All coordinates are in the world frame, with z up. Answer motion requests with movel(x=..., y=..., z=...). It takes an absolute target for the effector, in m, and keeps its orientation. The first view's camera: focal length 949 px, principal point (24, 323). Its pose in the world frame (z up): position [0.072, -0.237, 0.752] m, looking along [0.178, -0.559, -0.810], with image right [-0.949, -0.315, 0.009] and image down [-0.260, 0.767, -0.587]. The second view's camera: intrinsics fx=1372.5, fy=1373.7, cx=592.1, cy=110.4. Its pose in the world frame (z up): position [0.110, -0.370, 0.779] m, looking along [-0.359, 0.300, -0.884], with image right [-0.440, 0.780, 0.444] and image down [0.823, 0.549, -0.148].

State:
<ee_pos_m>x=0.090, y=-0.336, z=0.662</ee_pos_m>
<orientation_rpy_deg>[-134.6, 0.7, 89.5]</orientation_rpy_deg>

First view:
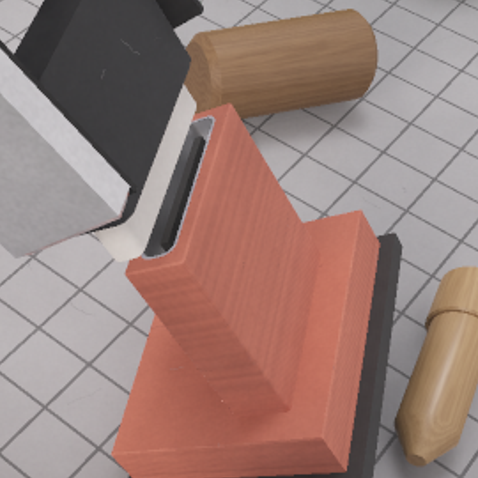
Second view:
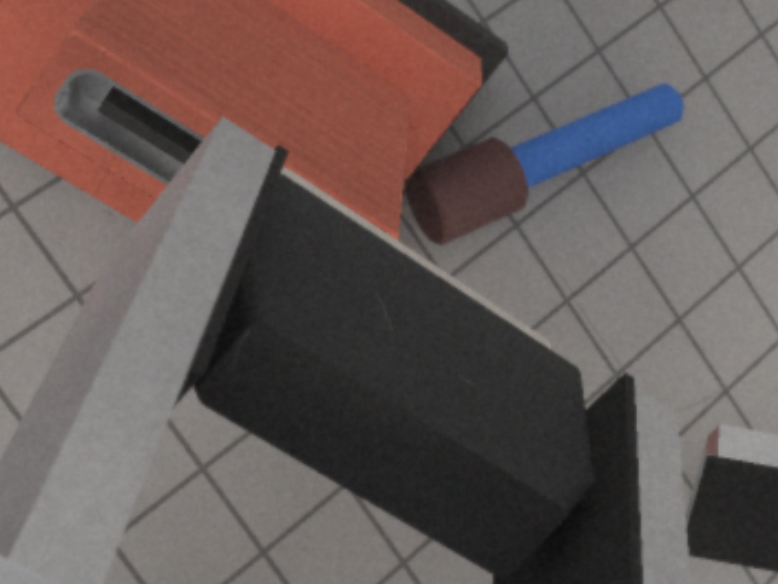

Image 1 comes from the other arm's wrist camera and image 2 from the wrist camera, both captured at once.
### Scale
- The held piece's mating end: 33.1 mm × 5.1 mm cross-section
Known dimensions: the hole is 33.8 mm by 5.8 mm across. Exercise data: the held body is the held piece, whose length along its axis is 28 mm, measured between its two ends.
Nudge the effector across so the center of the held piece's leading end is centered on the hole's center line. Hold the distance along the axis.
movel(x=0.098, y=-0.354, z=0.656)
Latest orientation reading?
[-134.6, 0.7, 89.5]
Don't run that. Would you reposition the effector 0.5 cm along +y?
movel(x=0.090, y=-0.331, z=0.662)
